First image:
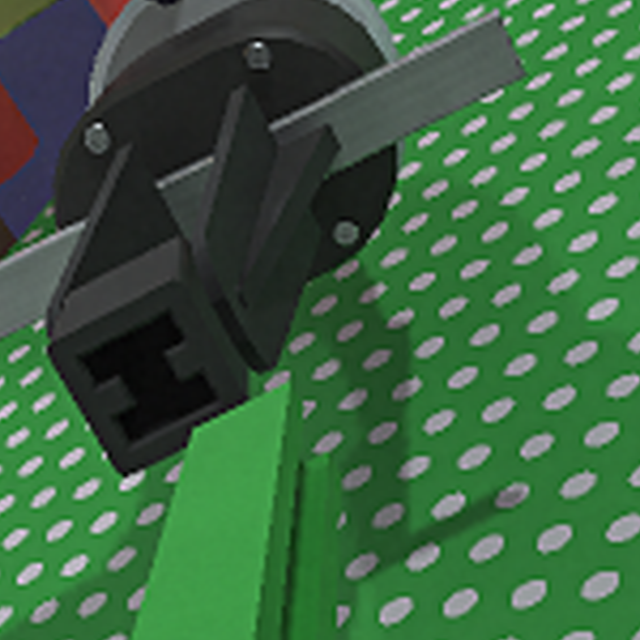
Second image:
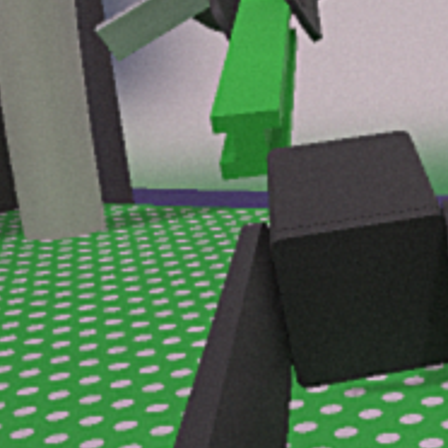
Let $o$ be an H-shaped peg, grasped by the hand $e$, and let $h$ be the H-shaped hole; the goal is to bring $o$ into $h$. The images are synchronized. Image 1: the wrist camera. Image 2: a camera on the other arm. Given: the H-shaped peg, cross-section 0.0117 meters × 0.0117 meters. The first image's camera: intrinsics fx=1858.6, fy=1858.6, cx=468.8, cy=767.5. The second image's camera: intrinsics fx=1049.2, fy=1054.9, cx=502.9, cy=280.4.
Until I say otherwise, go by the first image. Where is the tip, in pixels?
[268, 452]
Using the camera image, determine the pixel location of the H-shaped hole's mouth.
[149, 380]
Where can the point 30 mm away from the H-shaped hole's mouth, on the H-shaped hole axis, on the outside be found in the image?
[139, 448]
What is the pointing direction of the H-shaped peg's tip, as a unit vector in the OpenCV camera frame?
[-0.05, -0.45, 0.89]
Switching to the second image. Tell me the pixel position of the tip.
[250, 145]
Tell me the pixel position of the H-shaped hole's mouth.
[348, 206]
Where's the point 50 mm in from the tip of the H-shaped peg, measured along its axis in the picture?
[263, 62]
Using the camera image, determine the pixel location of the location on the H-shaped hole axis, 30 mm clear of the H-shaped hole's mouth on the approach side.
[333, 137]
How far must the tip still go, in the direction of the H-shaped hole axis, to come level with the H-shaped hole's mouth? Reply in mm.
43 mm
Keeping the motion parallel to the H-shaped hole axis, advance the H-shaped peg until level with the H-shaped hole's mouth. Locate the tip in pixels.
[250, 246]
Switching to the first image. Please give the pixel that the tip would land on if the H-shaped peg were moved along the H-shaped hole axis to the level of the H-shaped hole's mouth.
[262, 355]
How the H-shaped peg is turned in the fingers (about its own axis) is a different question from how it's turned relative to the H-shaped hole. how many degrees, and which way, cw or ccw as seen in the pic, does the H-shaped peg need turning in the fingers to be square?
24° cw
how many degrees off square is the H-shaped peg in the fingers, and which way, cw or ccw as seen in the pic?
24° ccw
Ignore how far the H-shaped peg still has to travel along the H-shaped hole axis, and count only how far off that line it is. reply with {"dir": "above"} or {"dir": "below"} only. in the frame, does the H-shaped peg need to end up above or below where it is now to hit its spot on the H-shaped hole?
{"dir": "below"}
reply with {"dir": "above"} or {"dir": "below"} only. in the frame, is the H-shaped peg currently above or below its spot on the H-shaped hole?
{"dir": "above"}
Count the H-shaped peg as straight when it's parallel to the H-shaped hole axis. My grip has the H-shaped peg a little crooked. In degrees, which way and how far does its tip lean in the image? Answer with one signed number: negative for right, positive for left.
-4°
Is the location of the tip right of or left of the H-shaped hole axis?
Right
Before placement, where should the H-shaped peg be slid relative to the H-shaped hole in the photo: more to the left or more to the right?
It should be slid more to the left.
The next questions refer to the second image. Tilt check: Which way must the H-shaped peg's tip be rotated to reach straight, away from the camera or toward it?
The tip must be rotated 2° toward the camera.
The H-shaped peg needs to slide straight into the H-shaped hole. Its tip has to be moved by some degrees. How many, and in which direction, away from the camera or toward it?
2 degrees, toward the camera.
